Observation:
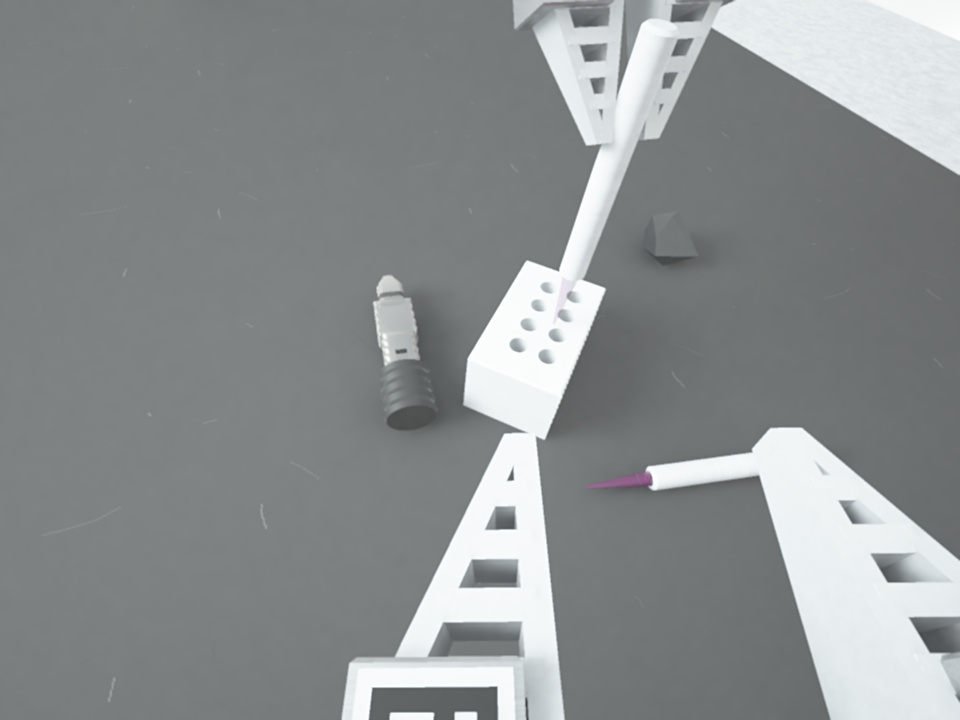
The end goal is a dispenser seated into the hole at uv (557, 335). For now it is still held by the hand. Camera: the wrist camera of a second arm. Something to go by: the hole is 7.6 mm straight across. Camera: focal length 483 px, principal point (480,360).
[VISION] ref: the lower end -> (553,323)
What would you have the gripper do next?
Swing the dispenser's back end 2.3° left, pivoting on its lower end. Move the dispenser 2.8 mm right and 4.0 mm towards the camera. Then push it straight in.
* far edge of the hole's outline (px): (559,328)
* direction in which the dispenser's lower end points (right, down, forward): [-0.12, 0.61, 0.78]
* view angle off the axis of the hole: 42.7°
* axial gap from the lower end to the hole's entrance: 1.5 mm
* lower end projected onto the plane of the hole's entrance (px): (552,326)
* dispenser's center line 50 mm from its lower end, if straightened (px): (586,216)
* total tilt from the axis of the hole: 2.6°
